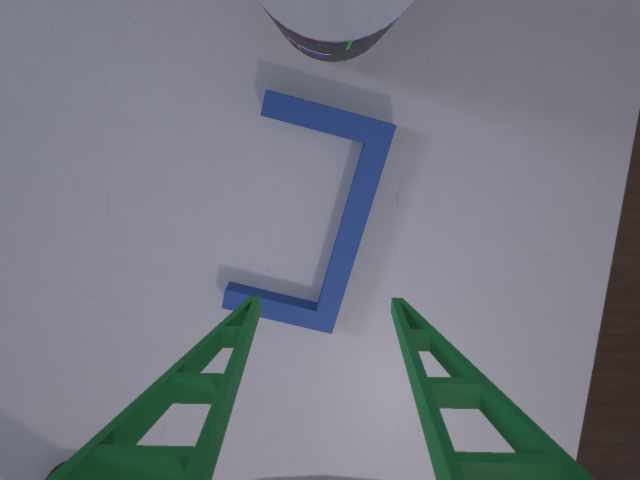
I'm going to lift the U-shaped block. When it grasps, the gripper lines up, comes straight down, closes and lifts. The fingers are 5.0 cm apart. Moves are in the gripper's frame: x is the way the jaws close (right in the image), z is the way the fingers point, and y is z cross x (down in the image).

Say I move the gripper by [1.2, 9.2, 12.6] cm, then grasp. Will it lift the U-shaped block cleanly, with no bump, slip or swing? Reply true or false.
false

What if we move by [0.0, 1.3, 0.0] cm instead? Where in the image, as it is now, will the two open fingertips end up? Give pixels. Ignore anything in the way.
[262, 332] and [389, 334]

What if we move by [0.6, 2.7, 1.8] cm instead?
[283, 337] and [395, 339]

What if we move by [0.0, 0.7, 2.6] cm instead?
[270, 289] and [381, 290]

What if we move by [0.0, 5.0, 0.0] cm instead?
[266, 408] and [383, 410]
